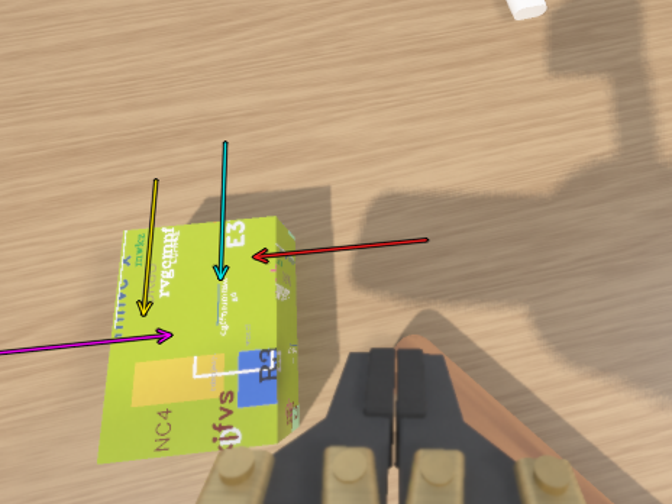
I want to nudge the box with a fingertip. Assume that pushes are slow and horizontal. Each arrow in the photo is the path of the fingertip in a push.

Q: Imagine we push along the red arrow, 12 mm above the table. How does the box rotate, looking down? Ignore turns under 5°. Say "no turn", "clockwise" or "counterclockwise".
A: counterclockwise
